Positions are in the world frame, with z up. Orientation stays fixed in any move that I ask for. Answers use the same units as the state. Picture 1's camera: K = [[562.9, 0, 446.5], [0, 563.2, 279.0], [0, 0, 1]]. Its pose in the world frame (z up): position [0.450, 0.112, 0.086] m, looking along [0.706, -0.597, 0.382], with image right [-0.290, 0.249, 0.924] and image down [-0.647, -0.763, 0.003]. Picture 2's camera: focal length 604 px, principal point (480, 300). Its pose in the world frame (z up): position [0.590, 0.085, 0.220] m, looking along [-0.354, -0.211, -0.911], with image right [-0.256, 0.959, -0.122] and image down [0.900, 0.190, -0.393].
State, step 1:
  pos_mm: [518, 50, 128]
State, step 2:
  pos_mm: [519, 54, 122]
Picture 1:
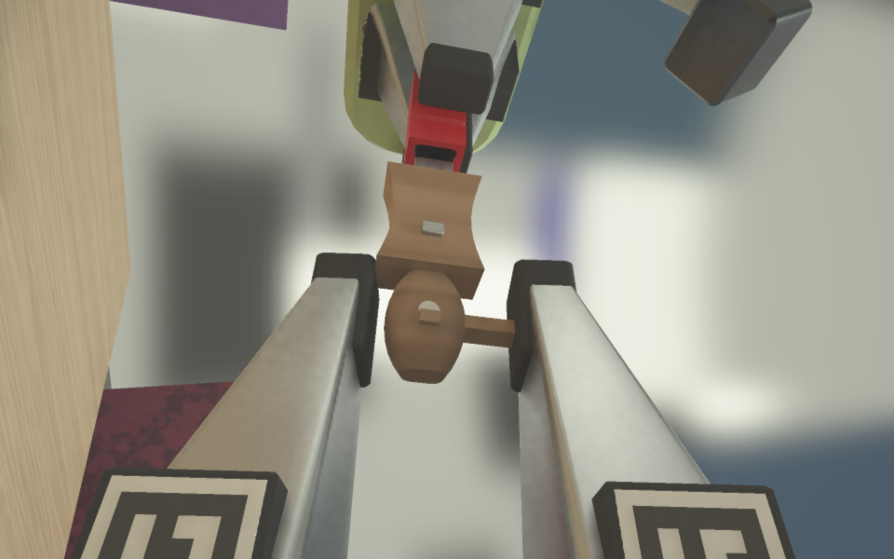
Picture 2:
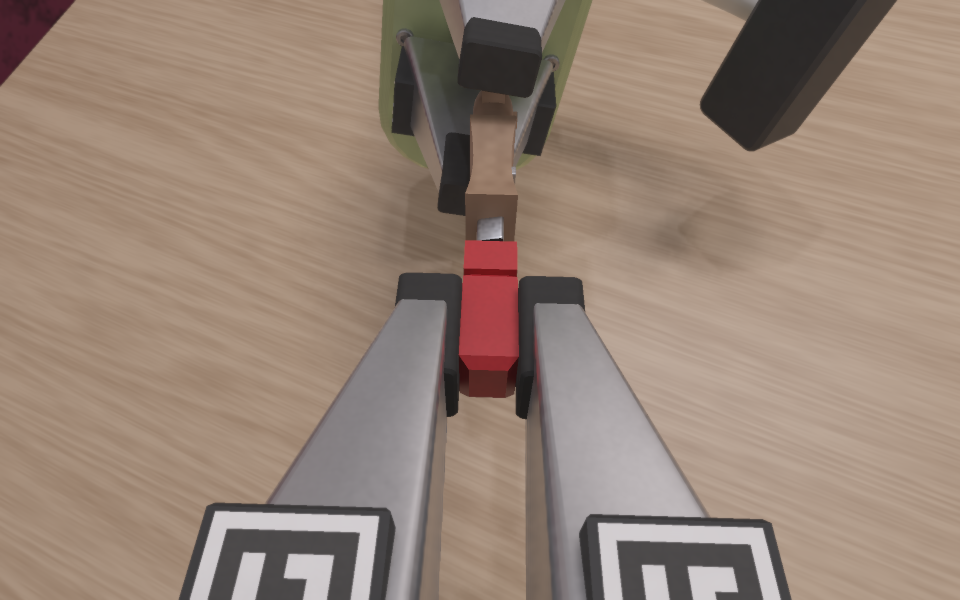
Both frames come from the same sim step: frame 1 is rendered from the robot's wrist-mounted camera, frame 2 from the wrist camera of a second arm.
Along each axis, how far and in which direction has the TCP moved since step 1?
[1, 4, -6]
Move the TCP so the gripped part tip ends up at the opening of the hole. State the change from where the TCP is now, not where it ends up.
[3, 1, 1]
